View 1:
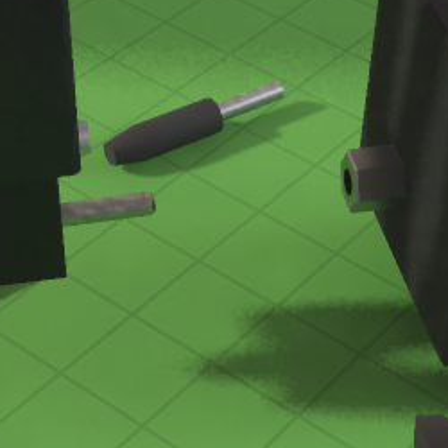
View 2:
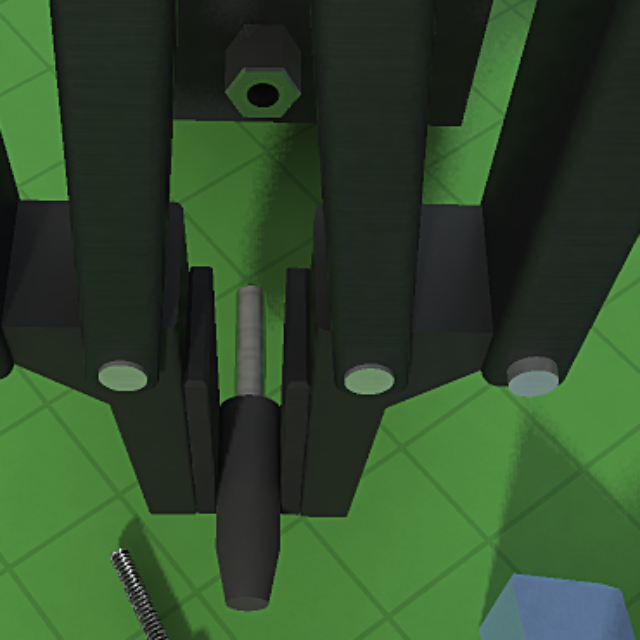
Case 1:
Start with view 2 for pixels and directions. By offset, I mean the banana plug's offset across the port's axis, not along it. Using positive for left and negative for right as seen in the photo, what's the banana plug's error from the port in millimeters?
+1 mm
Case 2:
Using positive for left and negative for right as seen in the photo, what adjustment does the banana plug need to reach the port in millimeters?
-1 mm
